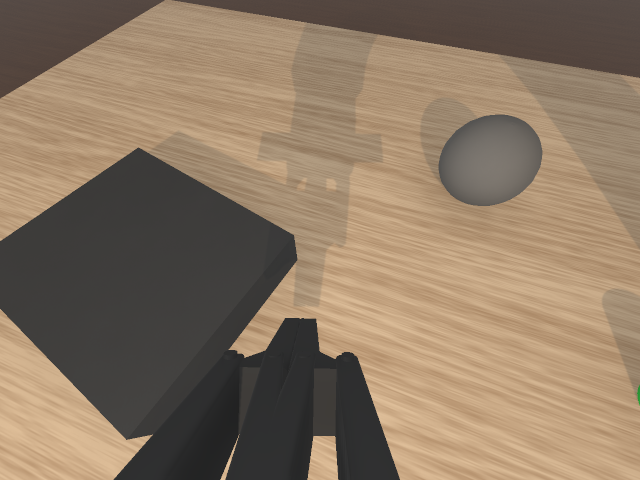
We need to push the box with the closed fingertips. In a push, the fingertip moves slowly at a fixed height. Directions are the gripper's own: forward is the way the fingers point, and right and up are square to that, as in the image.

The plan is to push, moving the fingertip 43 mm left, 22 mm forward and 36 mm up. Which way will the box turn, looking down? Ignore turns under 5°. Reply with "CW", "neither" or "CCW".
CCW

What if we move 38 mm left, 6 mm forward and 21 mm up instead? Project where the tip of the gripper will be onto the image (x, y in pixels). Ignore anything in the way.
(234, 297)
